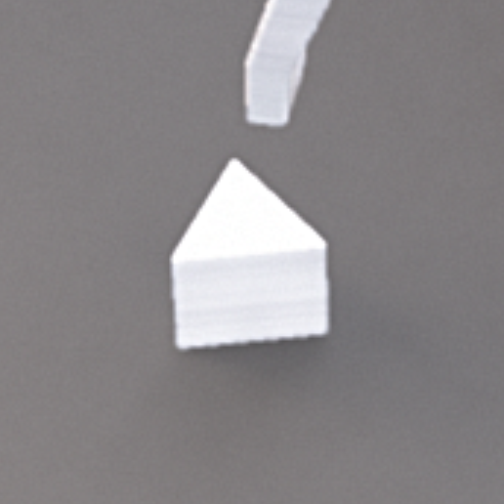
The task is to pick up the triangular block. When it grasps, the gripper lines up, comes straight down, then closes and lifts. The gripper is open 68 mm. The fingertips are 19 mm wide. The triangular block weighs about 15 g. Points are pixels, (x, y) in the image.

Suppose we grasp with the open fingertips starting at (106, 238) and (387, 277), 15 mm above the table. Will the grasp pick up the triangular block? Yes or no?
Yes
